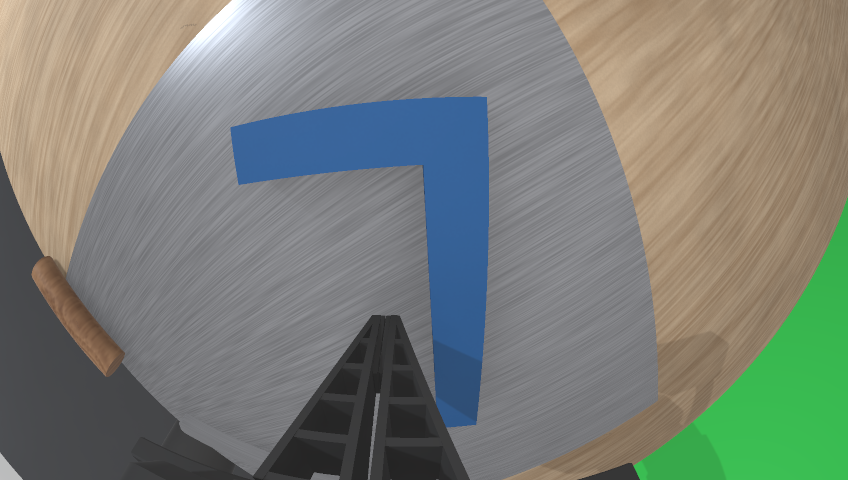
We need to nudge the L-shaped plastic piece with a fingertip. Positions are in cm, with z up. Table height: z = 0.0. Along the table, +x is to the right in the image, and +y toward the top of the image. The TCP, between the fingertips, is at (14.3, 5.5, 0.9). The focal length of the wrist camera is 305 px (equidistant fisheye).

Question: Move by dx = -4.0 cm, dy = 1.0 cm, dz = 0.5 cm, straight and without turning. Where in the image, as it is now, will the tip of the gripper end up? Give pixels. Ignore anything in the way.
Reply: (269, 304)

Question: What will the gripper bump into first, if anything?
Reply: Nothing
